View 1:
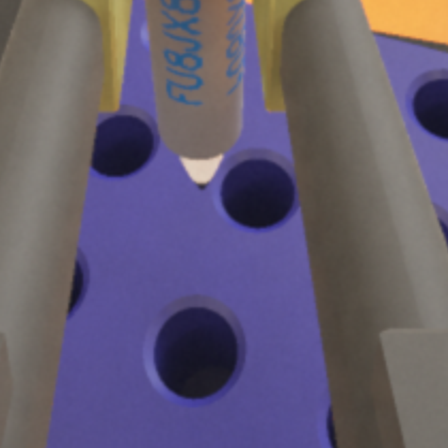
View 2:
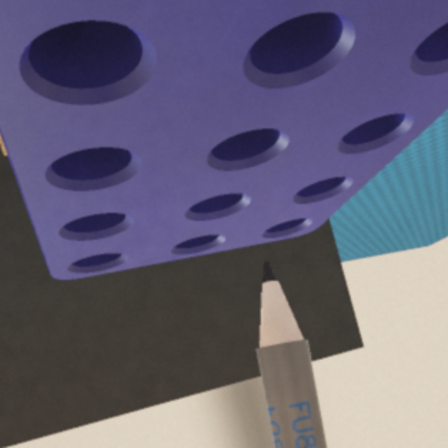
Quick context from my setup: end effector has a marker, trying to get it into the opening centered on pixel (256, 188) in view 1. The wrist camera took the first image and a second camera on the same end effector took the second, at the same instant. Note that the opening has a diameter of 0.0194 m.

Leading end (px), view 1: (202, 186)
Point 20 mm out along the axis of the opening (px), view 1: (251, 148)
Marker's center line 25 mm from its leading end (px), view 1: (200, 127)
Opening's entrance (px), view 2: (218, 207)
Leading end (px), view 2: (266, 261)
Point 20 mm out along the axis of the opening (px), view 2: (234, 264)
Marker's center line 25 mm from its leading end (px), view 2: (280, 338)
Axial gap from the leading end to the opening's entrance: 24.7 mm
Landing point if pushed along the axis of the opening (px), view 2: (245, 186)
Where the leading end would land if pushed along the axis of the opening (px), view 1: (213, 235)
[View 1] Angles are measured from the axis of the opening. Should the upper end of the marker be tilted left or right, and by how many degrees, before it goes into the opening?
Left, 5 degrees
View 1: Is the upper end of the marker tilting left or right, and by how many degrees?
Right, 5 degrees
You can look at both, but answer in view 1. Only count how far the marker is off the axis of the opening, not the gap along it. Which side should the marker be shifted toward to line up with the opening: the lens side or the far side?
the far side
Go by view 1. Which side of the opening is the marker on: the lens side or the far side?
the lens side
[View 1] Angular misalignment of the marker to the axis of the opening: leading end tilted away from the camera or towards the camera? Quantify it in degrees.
1° away
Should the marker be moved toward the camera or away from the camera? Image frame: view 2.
away from the camera
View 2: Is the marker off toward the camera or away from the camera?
toward the camera
